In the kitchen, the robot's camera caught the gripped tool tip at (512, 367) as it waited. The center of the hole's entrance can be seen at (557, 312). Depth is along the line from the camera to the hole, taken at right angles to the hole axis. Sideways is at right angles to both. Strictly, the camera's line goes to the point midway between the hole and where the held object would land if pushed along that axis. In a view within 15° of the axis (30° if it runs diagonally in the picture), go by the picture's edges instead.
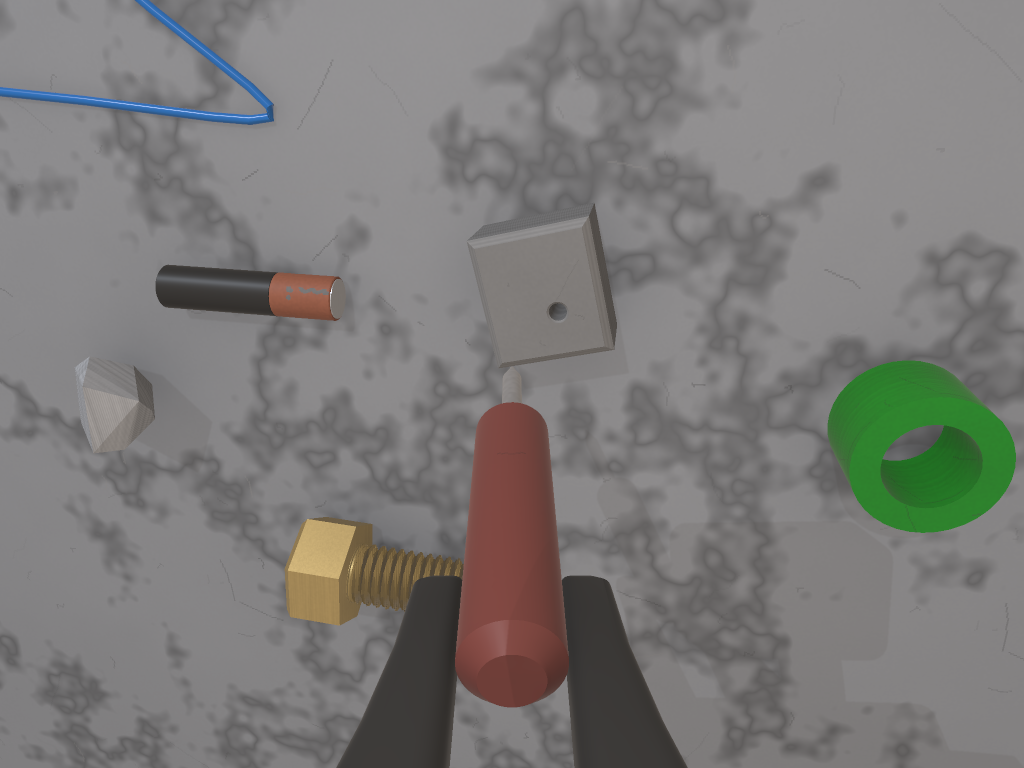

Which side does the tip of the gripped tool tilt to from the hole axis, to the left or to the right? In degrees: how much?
Left, 10°

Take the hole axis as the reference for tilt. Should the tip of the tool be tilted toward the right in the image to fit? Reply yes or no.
yes

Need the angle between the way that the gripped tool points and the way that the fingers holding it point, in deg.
0°

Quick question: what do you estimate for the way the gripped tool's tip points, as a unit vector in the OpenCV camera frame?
[0.00, -0.42, 0.91]

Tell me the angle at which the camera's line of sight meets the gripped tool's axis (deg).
24°

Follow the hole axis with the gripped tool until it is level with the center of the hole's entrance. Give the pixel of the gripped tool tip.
(537, 311)

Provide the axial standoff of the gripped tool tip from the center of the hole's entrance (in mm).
33.1 mm

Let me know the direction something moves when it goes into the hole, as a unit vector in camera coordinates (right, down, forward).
[0.16, -0.37, 0.91]
